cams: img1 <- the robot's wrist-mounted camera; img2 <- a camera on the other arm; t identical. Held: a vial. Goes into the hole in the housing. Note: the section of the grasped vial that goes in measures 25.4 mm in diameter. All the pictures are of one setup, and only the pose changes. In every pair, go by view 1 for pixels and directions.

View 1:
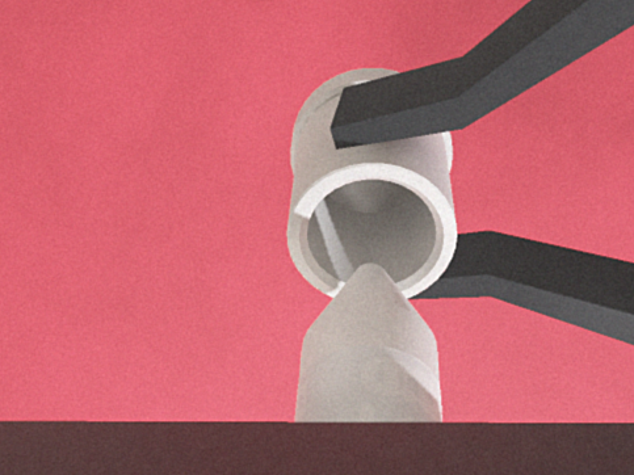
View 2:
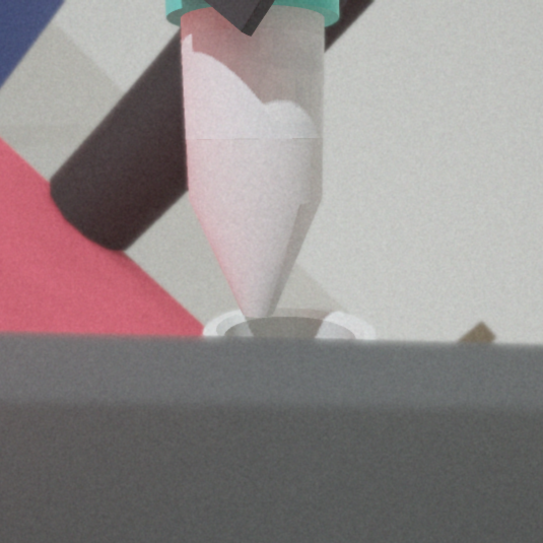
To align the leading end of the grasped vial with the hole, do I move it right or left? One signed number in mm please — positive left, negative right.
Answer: -0.2

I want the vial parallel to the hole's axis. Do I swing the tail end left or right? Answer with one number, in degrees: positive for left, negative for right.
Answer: -1

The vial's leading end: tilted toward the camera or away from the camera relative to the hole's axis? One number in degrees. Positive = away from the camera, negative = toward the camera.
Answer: -2

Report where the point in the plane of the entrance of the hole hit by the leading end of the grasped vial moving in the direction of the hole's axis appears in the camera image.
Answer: [370, 267]

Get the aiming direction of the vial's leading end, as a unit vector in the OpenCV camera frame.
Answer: [0.03, -0.74, 0.67]

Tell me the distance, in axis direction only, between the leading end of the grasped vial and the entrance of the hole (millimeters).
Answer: 2.6

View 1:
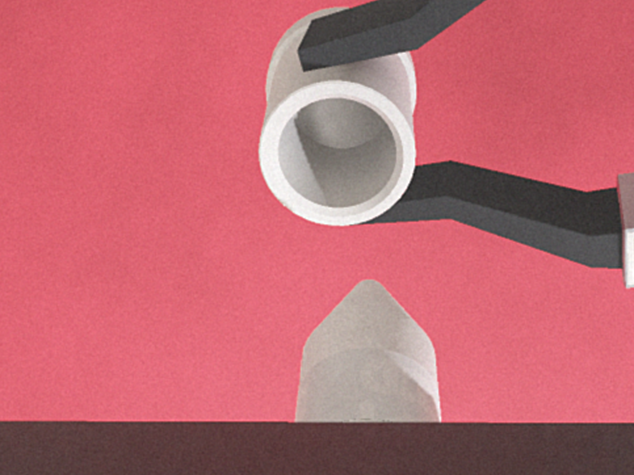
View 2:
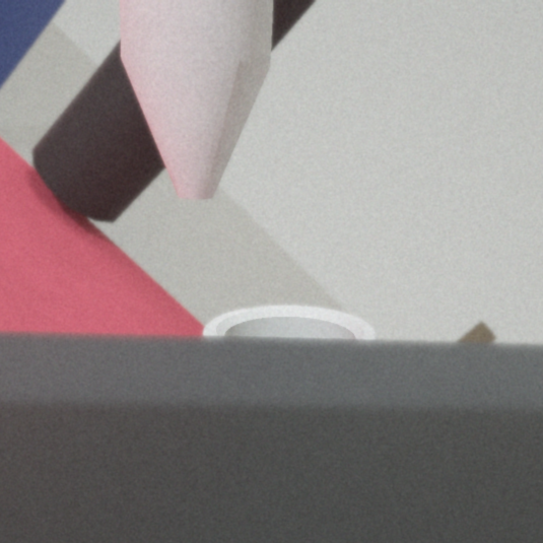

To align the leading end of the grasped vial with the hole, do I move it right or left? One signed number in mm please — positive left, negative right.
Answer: 7.9

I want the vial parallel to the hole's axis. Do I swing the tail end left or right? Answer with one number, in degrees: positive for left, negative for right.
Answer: 0

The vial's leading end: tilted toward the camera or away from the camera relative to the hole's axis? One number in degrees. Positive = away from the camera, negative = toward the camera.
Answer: 2

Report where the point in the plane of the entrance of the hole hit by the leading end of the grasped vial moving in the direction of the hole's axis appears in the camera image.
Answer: [369, 223]

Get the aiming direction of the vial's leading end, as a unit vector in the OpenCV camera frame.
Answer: [0.03, -0.69, 0.73]

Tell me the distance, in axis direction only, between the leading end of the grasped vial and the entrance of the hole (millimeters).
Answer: 26.0

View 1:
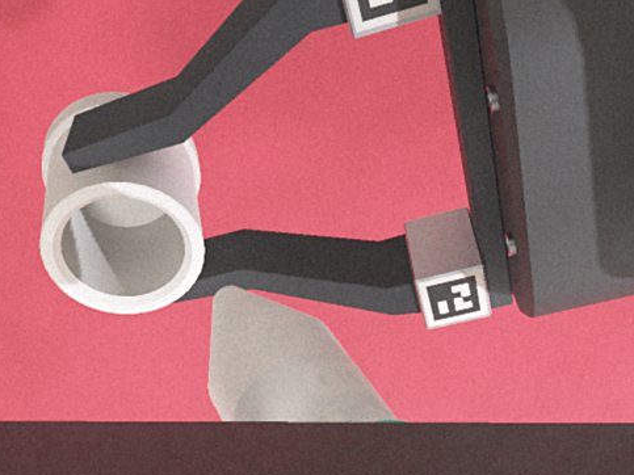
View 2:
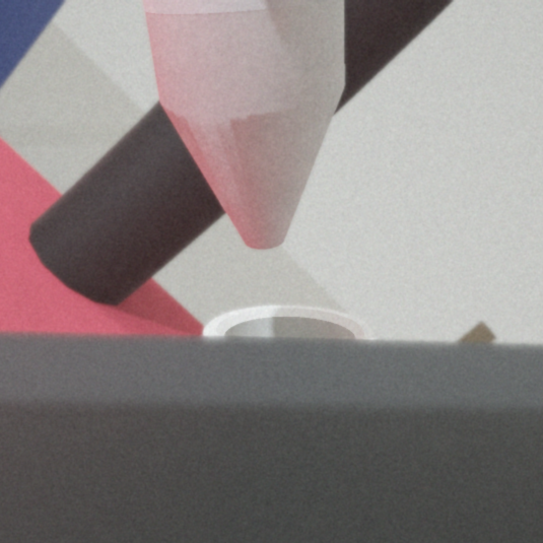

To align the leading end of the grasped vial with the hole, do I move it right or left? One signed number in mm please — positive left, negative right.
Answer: 20.4

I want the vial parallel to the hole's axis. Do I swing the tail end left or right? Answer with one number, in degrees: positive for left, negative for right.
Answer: 16

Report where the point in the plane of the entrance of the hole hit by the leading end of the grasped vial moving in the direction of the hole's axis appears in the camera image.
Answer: [218, 238]

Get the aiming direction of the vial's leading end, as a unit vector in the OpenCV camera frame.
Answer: [-0.46, -0.65, 0.61]

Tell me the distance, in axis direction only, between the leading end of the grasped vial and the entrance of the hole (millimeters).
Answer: 21.3
